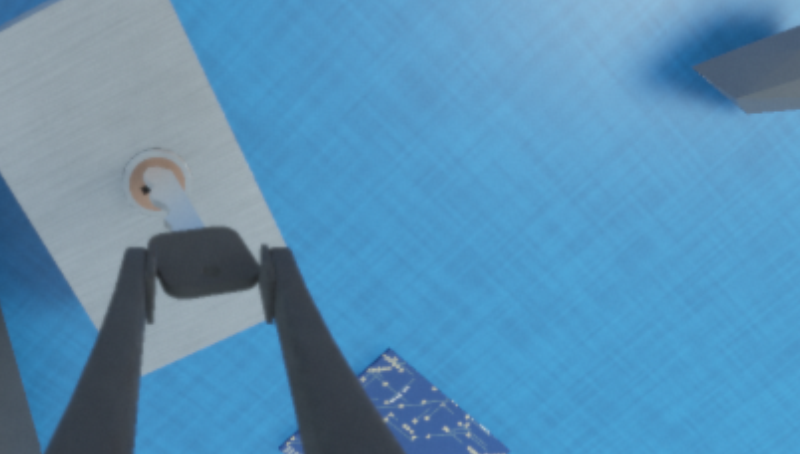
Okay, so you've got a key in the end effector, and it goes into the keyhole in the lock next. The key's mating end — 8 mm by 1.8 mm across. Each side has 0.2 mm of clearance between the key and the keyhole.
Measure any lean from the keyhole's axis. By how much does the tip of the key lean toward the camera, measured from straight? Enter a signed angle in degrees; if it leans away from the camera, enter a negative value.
11°
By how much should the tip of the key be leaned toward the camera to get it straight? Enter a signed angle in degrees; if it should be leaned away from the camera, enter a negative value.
-11°
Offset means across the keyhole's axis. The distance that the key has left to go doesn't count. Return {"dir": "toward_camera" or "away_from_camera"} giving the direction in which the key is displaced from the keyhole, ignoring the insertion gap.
{"dir": "toward_camera"}
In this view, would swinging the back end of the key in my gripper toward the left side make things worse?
No
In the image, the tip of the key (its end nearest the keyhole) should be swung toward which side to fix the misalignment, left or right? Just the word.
right
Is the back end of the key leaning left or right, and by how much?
Right, 13°
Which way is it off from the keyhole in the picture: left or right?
Left
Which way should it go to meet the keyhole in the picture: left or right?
Right
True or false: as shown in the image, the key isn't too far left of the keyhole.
False
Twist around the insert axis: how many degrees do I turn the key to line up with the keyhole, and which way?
26°, counterclockwise
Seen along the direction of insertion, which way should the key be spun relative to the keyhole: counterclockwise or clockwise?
It should be spun counterclockwise.
